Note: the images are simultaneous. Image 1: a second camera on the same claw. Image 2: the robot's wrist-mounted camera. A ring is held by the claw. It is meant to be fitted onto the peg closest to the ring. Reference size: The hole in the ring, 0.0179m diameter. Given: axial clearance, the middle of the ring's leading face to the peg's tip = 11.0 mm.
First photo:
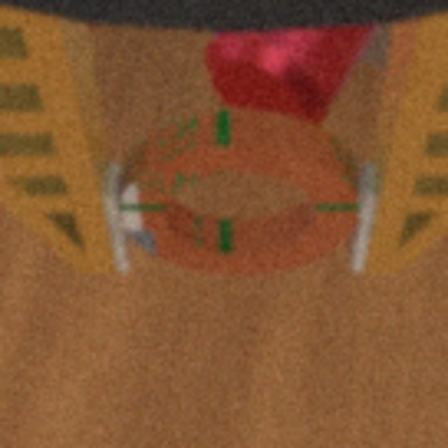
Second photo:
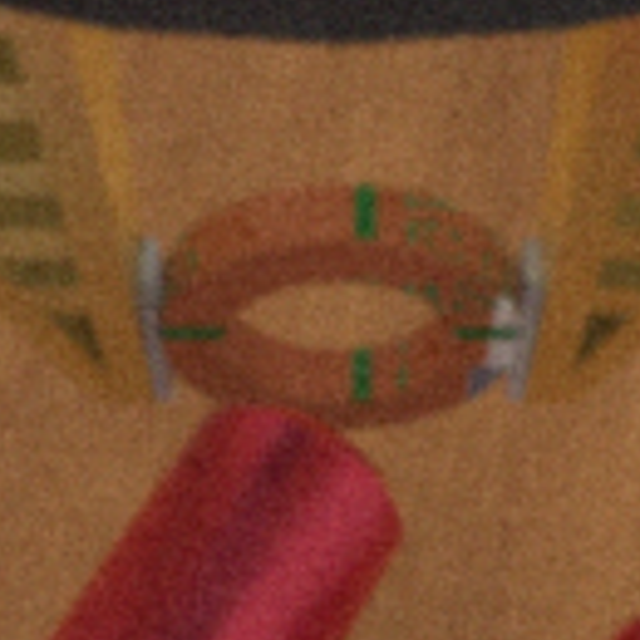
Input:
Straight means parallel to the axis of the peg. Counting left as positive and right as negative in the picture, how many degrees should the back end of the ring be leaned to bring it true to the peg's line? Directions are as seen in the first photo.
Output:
25.6°
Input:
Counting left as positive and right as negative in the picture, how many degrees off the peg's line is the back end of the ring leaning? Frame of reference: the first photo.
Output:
-25.6°
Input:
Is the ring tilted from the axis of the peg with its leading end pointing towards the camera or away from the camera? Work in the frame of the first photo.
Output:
Away
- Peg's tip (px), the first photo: (256, 96)
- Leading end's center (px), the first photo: (240, 179)
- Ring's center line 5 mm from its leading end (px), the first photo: (240, 215)
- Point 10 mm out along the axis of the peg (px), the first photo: (217, 158)
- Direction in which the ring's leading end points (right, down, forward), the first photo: [0.00, -0.86, 0.51]
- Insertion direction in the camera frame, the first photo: [0.47, -0.79, 0.39]
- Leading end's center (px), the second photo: (339, 345)
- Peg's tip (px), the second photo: (311, 466)
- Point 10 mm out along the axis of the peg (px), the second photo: (375, 367)
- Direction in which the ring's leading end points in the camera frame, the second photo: [0.00, 0.86, -0.51]
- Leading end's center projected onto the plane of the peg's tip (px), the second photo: (269, 451)
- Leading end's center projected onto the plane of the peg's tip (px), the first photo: (282, 111)
